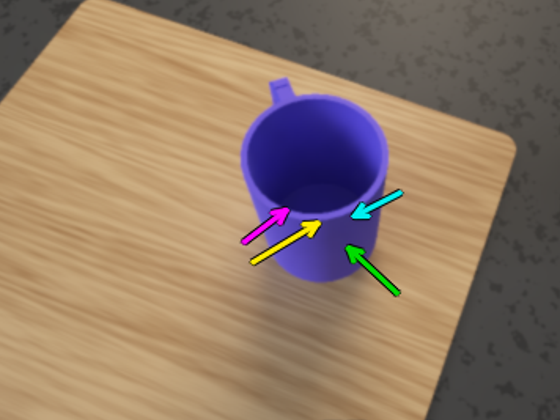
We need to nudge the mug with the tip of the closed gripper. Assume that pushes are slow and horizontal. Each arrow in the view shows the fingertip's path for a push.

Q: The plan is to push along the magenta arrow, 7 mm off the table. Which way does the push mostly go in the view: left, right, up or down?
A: right

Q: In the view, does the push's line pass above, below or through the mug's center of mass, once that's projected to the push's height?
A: Above it

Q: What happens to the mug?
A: It slides, and turns clockwise by about 15° (seen from above).
